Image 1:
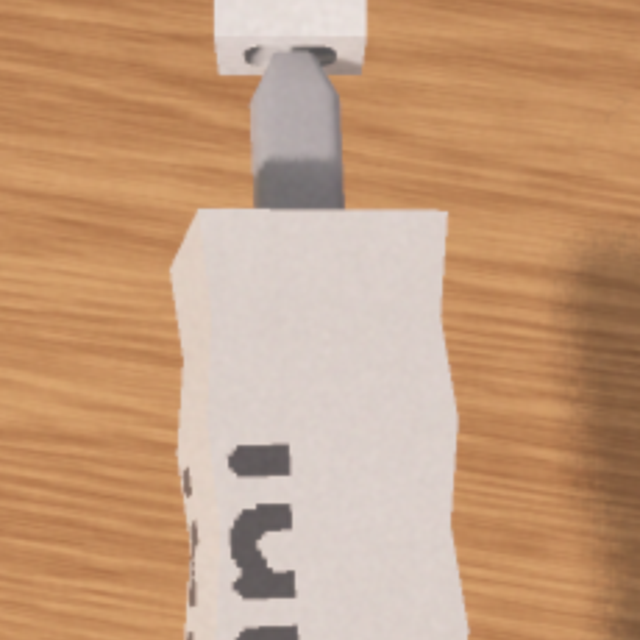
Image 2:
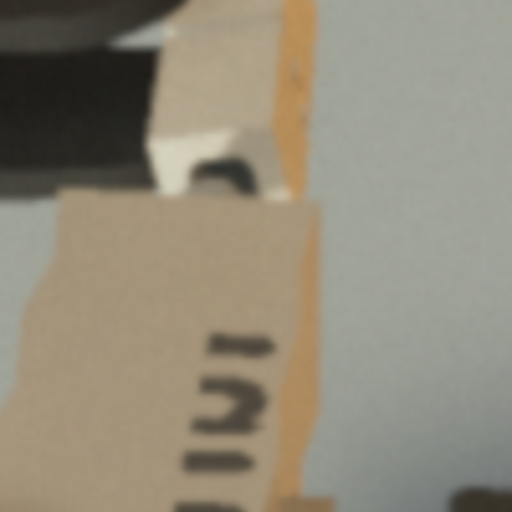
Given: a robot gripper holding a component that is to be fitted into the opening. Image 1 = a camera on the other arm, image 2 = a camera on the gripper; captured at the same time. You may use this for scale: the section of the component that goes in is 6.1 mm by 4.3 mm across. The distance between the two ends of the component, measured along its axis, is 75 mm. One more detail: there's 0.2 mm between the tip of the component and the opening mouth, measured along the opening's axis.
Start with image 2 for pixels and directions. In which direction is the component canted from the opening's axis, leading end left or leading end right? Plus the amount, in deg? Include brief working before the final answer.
Leading end at [216, 197]
30 mm back along its center line: [159, 458]
If it were straight, that would be at [184, 472]
The difference has a component of 26.7 px left
At about 16.85 px/mm, that's 26.7 / 16.85 = 1.6 mm
Its rear end leans asin(1.6 / 30) = 3° that way, so its leading end points right
Answer: right, 3°
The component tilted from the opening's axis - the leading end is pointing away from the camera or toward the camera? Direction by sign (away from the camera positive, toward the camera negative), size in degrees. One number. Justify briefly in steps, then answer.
Leading end at [216, 197]
30 mm back along its center line: [159, 458]
If it were straight, that would be at [184, 472]
The difference has a component of 11.0 px toward the camera
At about 12.94 px/mm, that's 11.0 / 12.94 = 0.9 mm
Its rear end leans asin(0.9 / 30) = 2° that way, so its leading end points away from the camera
Answer: 2
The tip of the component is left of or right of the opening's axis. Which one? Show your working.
Leading end at [216, 197], opening at [226, 196]
Gap along the axis ≈ 0.2 mm
Pushed straight in, it lands at [216, 195]
Its miss has a component of 9.4 px left
Scale that way ≈ 14.65 px/mm
Offset = 9.4 / 14.65 = 0.6 mm
Answer: left
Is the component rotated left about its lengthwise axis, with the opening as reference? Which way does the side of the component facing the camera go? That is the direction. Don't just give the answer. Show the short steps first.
Across its leading end, its midline runs from [201, 197] to [231, 198]
Matched to the opening, that would run from [202, 199] to [231, 196]
So it's rolled about 11° right
Answer: no
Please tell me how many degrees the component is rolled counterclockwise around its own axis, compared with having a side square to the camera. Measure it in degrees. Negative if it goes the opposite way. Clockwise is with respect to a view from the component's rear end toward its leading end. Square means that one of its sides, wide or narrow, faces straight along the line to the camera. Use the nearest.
12
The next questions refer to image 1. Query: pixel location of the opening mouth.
[290, 56]
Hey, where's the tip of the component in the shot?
[292, 57]
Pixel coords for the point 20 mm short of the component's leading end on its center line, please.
[305, 339]
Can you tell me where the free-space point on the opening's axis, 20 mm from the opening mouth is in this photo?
[290, 339]
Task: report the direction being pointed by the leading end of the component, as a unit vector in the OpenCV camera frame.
[-0.04, -1.00, 0.06]
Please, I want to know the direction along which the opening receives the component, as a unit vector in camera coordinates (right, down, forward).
[0.00, -1.00, 0.02]
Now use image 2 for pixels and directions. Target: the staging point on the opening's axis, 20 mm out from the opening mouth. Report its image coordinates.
[206, 371]
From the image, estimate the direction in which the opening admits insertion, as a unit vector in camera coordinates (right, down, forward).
[-0.05, -0.58, 0.81]
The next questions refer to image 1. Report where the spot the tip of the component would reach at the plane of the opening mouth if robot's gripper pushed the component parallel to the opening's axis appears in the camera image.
[292, 53]
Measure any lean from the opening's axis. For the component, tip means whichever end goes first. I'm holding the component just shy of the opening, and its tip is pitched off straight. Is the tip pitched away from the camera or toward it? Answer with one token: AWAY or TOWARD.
AWAY
